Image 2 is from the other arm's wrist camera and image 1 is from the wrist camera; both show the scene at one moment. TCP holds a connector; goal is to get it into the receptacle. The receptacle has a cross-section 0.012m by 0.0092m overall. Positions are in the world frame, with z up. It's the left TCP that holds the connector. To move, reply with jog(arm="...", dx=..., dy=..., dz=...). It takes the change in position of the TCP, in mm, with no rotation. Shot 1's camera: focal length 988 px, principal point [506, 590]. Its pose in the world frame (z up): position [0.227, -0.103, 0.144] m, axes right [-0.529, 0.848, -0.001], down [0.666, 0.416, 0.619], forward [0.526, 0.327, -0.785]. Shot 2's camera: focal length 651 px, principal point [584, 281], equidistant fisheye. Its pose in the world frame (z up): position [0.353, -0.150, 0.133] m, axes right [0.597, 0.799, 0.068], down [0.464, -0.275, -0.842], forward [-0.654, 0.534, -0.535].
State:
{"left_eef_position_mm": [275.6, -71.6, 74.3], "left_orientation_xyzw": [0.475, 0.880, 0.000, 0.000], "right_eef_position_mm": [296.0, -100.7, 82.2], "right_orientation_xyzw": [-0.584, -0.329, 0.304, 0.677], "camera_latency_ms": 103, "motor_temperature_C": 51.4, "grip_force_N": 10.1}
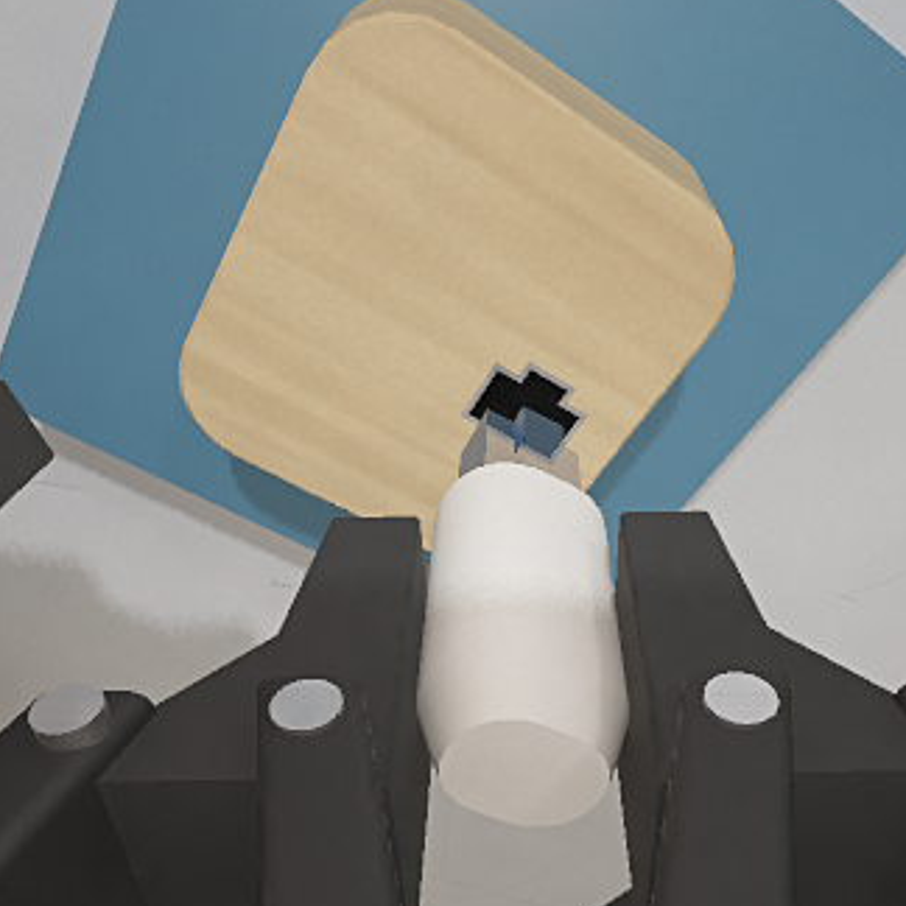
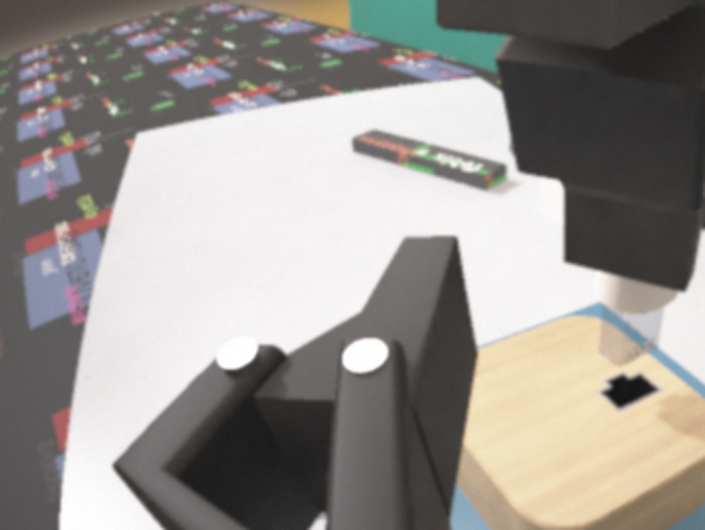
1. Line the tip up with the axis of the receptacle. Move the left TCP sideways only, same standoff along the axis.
jog(arm="left", dx=0.9, dy=1.5, dz=0.0)
